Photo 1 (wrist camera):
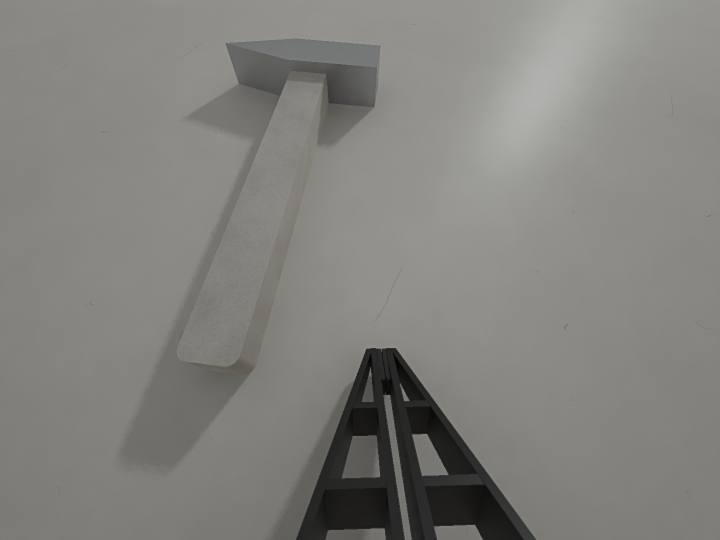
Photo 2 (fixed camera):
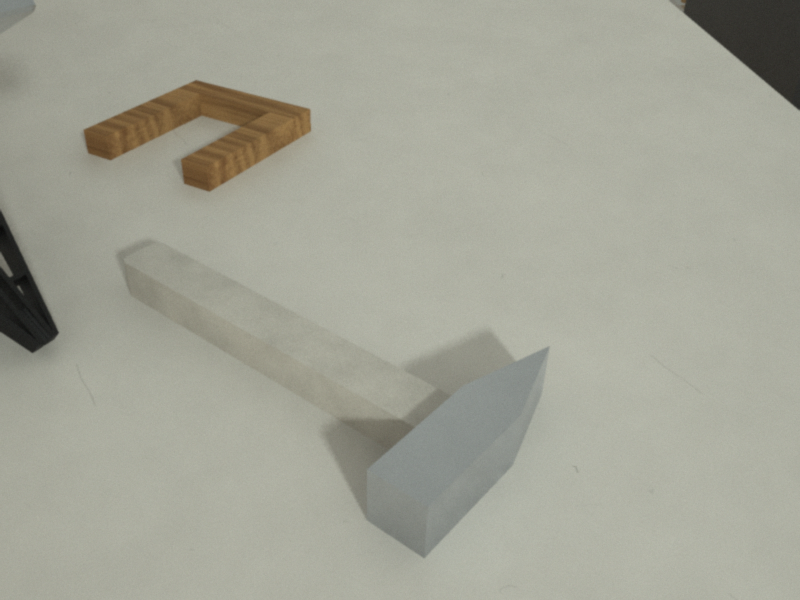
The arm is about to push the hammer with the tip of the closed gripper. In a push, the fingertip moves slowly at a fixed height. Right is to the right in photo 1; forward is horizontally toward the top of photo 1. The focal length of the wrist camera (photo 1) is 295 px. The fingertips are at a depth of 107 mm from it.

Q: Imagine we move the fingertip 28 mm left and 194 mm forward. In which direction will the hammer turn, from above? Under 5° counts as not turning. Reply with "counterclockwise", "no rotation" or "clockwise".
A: counterclockwise

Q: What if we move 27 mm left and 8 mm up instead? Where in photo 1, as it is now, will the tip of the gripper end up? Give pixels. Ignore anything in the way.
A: [301, 350]
